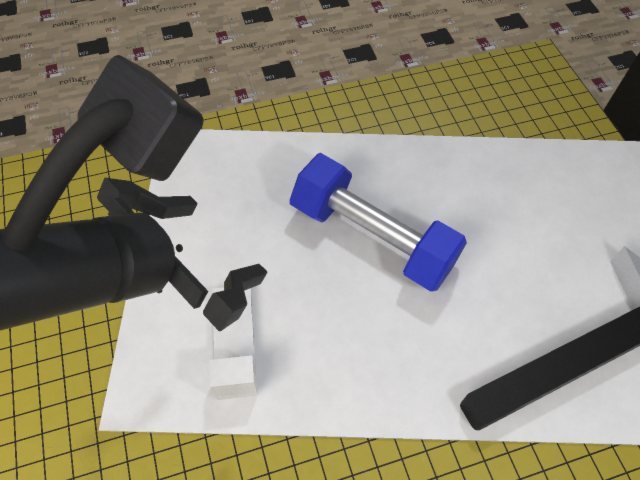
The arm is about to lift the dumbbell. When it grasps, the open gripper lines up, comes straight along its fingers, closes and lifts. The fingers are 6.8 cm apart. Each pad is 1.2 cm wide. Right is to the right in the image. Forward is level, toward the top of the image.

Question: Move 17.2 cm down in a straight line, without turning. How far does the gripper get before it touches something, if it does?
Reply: About 12.4 cm
